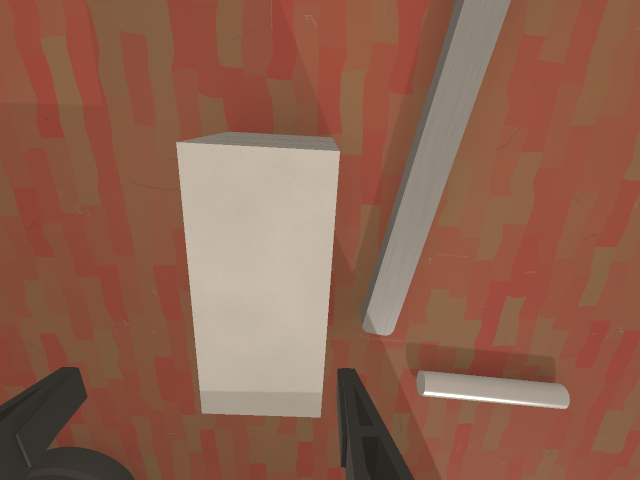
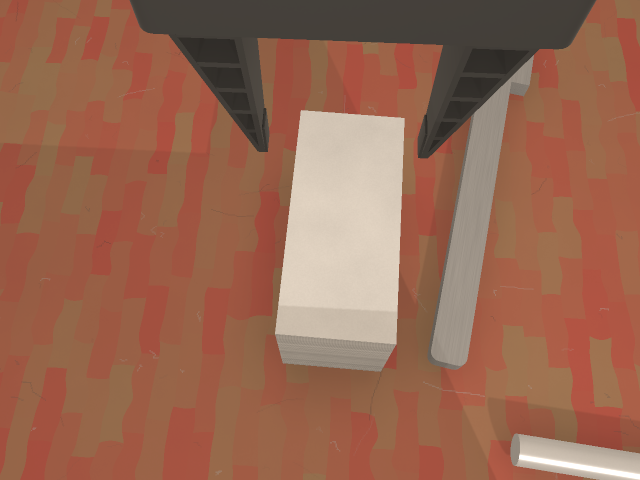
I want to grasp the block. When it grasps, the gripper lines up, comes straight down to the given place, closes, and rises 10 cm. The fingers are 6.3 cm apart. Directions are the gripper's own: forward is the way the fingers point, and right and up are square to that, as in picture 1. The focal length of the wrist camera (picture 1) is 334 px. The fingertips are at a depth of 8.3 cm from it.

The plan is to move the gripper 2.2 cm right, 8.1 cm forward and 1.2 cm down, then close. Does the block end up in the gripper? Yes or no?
No

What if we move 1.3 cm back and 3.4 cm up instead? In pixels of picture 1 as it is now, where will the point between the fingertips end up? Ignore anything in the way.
(168, 289)

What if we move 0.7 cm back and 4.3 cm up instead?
(177, 227)
